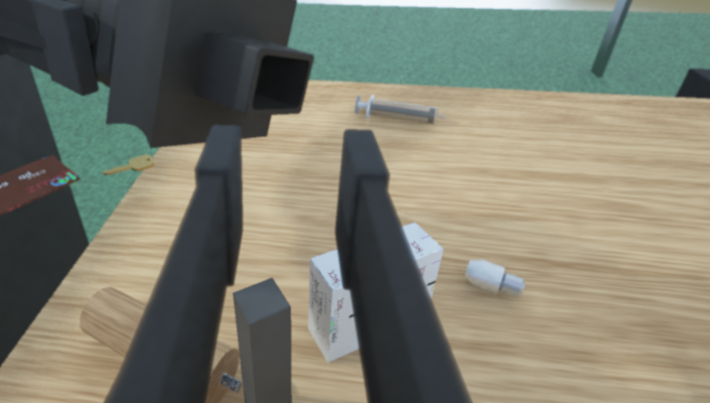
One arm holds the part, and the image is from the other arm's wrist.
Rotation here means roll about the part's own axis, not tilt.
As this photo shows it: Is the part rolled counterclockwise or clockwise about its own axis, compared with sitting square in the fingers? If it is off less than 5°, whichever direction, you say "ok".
clockwise
